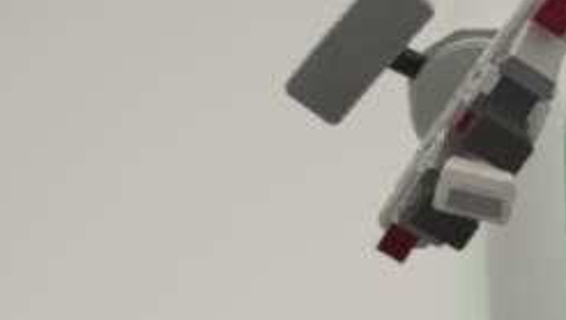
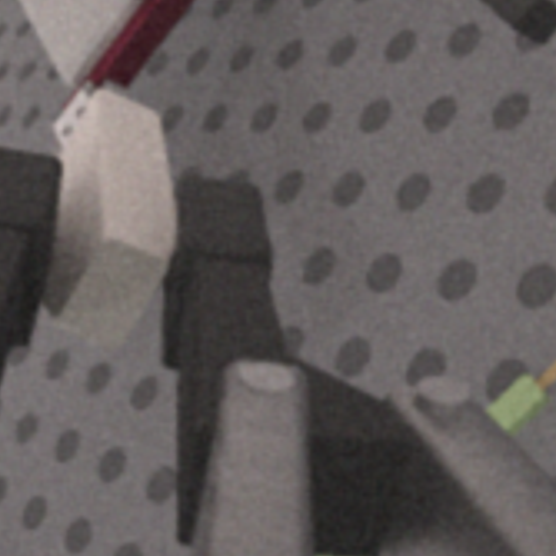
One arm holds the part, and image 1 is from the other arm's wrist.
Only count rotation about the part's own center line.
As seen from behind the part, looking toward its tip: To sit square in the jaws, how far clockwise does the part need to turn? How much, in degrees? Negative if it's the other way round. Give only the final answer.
-19
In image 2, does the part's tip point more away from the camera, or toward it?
away
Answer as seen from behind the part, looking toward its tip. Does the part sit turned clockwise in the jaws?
yes
